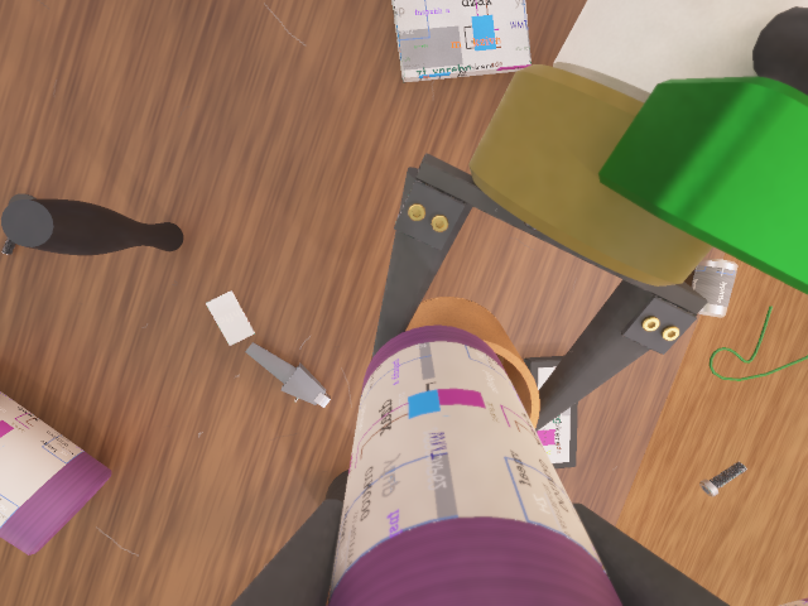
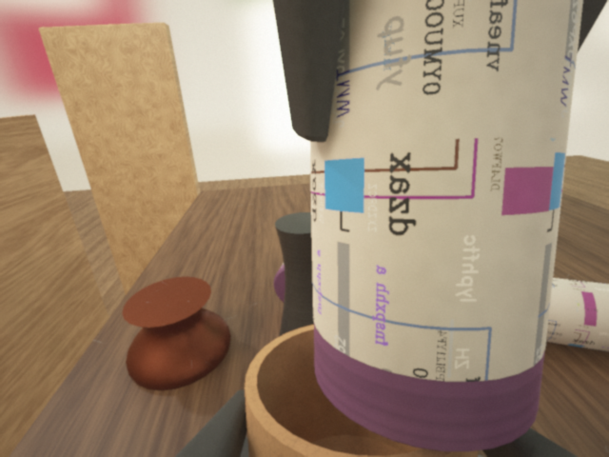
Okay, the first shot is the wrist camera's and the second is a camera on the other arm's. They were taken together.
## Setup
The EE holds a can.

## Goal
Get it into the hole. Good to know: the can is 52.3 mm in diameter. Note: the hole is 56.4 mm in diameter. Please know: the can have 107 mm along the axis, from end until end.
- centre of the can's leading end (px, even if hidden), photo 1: (434, 389)
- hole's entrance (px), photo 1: (458, 412)
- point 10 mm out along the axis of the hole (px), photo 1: (462, 427)
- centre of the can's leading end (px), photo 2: (414, 373)
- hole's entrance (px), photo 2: (356, 370)
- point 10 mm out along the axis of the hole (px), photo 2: (356, 338)
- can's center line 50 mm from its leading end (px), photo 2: (421, 180)
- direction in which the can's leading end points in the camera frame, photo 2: [0.02, 0.99, 0.17]
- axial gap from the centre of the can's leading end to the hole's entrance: 3.4 mm
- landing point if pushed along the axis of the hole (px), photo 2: (414, 385)
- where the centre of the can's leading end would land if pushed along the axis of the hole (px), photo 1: (433, 384)
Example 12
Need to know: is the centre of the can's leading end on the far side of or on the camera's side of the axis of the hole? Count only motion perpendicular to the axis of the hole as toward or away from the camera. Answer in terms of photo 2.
camera's side
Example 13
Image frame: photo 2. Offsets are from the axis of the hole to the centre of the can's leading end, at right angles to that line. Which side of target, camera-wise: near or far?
Near.
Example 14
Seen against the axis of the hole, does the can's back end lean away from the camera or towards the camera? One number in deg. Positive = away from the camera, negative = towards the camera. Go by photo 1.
0.0
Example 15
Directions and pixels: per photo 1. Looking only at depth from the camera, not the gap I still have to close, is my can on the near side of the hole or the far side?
It's on the near side.
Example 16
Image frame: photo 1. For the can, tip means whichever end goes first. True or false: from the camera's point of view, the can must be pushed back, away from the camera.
True
